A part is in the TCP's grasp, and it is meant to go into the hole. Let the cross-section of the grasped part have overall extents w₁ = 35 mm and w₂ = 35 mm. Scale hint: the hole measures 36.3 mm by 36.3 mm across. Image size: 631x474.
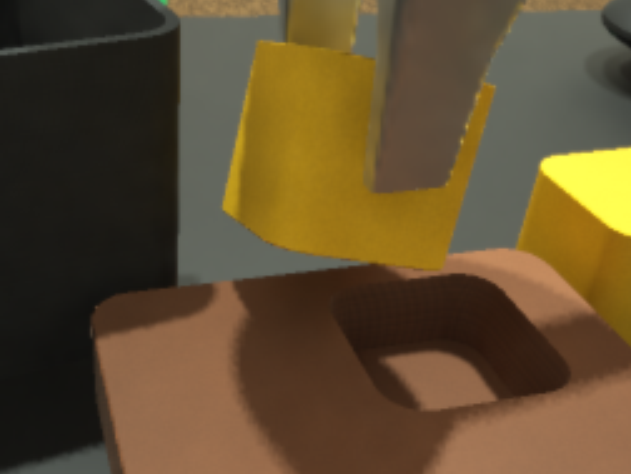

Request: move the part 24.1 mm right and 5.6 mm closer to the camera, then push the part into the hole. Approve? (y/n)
No. Swing the part's back end 4 deg left and 22 deg closer to the camera, pivoting on its leading end. Then make that move, and slide it straight in.
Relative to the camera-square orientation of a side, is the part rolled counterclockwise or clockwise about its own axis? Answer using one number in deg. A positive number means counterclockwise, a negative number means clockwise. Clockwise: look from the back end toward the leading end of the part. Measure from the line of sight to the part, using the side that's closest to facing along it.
+27
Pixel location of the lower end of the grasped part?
(327, 237)
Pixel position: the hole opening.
(443, 334)
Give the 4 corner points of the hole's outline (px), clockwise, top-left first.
(317, 290), (484, 269), (588, 386), (392, 416)
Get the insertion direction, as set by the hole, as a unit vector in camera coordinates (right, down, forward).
[-0.01, 0.80, 0.60]
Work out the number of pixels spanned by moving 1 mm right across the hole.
5.6
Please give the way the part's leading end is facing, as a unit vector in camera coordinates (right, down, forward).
[-0.19, 0.94, 0.27]
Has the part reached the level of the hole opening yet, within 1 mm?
No
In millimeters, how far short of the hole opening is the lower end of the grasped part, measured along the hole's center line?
13.3 mm
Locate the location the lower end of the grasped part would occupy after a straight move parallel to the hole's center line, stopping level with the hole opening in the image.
(319, 294)
